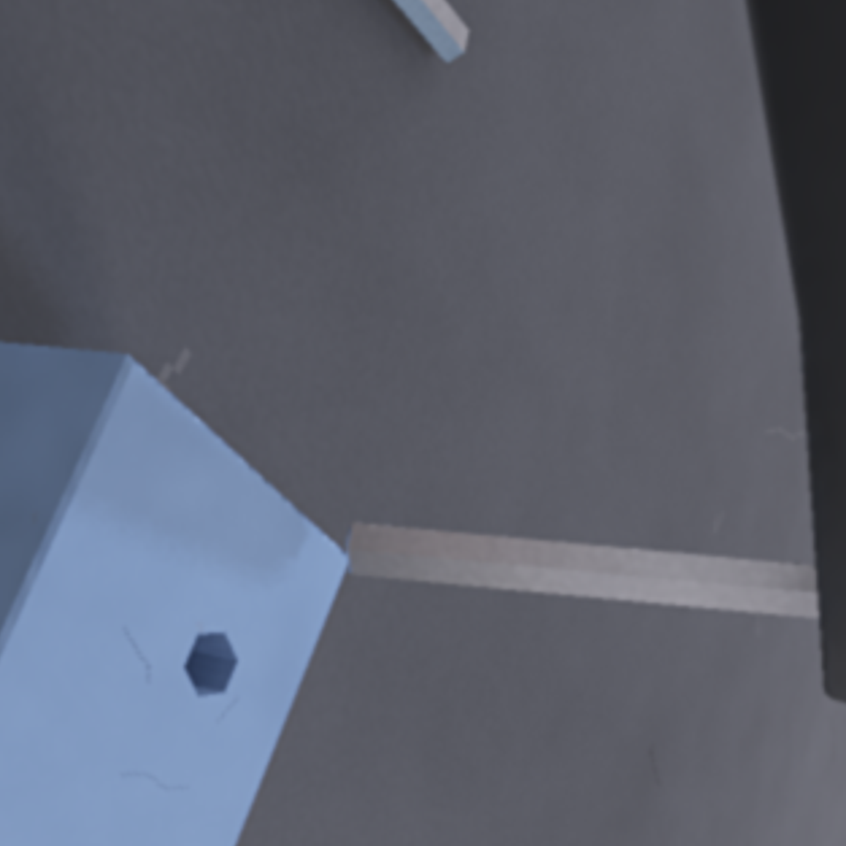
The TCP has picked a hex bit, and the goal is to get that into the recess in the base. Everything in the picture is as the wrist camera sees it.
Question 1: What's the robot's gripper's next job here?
Tilt the hex bit's back end 5.2° toward the bottom of the picture and 21.3° nearer to the camera, pivoting on its leading end. Move the hex bit 10.1 mm toward the bottom of the picture and 7.7 mm nearer to the camera. Then push it straight in.
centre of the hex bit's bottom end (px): [353, 548]
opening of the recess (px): [211, 664]
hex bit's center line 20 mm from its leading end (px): [619, 573]
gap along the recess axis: 4.6 mm
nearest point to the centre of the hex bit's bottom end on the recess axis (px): [261, 674]
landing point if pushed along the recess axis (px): [304, 540]
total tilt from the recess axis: 21.9°
